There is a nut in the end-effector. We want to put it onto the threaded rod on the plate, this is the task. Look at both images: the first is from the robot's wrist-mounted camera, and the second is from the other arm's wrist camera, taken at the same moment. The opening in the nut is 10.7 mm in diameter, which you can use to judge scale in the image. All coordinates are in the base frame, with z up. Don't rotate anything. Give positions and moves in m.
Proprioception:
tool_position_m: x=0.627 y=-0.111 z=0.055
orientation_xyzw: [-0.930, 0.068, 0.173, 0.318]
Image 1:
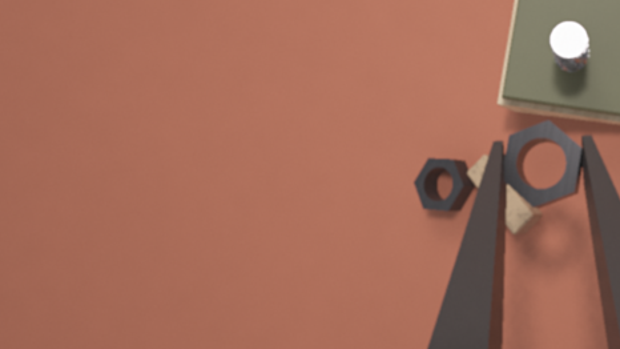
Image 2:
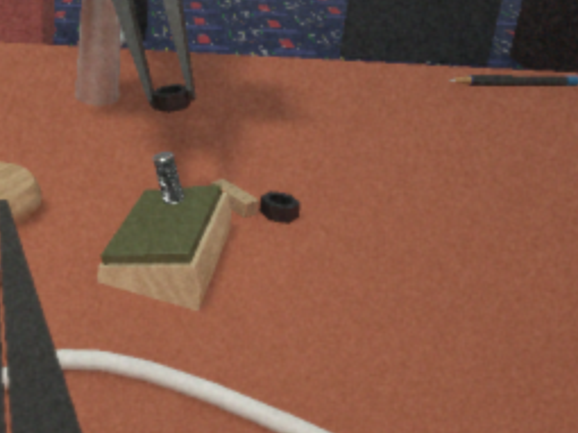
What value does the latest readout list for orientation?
[-0.930, 0.068, 0.173, 0.318]
